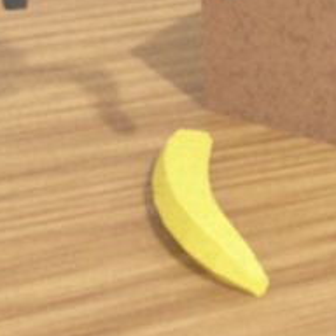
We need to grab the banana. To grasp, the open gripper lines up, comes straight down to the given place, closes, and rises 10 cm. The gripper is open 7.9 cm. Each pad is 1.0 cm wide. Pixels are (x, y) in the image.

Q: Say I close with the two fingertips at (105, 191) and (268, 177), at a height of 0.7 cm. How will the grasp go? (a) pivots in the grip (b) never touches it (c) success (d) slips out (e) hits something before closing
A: c
